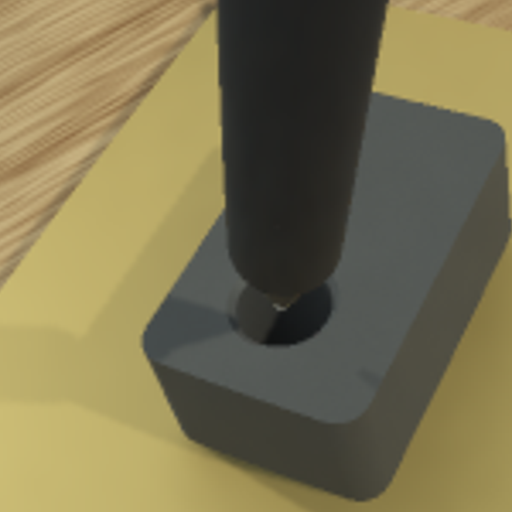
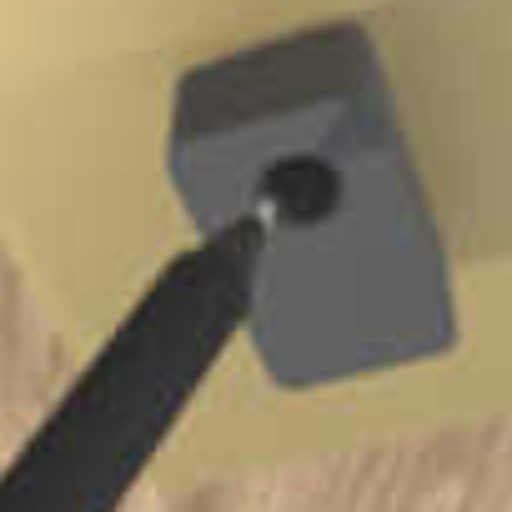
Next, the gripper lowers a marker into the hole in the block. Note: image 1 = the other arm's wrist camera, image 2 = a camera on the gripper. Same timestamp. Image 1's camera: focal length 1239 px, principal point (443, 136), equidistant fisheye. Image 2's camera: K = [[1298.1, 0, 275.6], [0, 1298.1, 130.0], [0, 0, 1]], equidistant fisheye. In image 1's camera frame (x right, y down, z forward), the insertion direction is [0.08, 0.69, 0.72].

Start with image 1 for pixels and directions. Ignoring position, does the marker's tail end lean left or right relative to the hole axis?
Right
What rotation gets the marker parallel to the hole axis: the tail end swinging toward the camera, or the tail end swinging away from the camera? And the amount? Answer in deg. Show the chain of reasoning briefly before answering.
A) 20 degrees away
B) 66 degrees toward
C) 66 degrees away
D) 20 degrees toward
If it were straight, the marker would be seen about 38° from end-on
It's seen about 18° from end-on
Its tail end leans 38 - 18 = 20° toward the camera, so its leading end points away from the camera
Answer: A
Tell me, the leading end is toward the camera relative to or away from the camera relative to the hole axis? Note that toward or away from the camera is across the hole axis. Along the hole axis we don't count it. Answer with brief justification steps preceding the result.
Image 1: leading end at (281, 306), hole at (282, 301)
Image 2: leading end at (269, 203), hole at (301, 194)
Let g be the gap along the axis, d the offset away from image 1's camera, and s the offset to the right in image 1
s ≈ -0.4 mm
In image 1 it looks -0.6 mm out along the axis: 0.61 g + 0.79 d = -0.6
In image 2 it looks -4.9 mm across the axis (right is positive): 0.86 d - 0.52 s = -4.9
Solving: g = 6.7 mm, d = -5.9 mm
Answer: Toward
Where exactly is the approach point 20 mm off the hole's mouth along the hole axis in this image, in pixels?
(254, 209)
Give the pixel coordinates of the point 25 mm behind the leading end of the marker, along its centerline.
(285, 237)
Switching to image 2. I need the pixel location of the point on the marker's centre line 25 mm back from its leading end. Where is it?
(204, 294)
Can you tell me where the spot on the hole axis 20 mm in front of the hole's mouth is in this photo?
(302, 275)
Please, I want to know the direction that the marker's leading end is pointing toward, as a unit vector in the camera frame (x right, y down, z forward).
[0.36, -0.46, 0.81]
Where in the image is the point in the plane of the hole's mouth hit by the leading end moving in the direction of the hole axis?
(269, 178)
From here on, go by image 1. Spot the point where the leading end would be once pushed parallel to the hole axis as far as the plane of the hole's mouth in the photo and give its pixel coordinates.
(290, 335)
